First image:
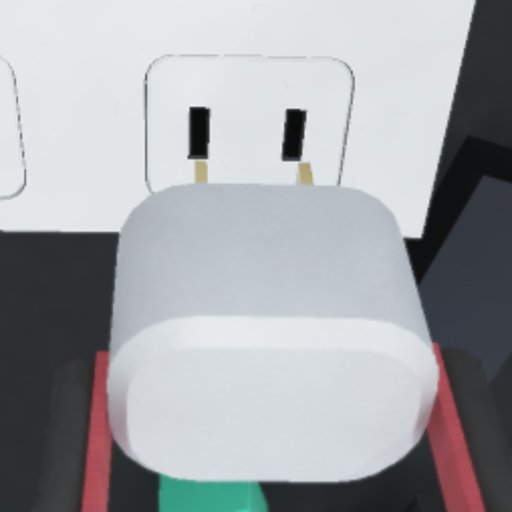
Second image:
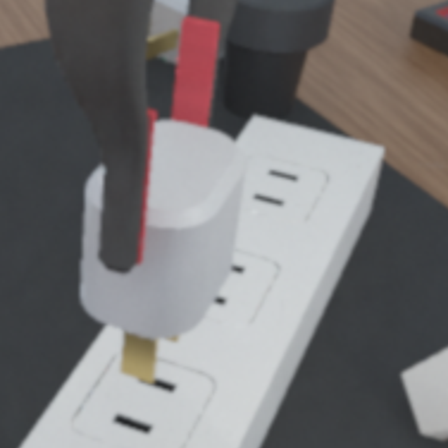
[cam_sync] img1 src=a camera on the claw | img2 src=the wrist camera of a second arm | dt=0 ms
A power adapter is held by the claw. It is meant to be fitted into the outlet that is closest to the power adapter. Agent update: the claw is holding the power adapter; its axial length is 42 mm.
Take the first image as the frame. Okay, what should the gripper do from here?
It's lined up and straight, so slide it straight in.
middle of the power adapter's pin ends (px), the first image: (250, 181)
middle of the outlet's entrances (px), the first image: (246, 134)
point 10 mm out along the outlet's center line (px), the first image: (250, 174)
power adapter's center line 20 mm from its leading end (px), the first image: (259, 279)
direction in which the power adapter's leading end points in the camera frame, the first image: [-0.01, -0.71, 0.70]
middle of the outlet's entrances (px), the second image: (145, 403)
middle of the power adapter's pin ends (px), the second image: (150, 357)
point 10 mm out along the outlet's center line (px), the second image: (149, 363)
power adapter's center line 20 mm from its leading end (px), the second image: (159, 270)
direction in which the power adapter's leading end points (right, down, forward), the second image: [-0.03, 0.79, 0.61]
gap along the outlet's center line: 11.7 mm
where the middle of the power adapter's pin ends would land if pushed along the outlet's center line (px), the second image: (145, 403)
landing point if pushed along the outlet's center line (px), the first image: (246, 134)
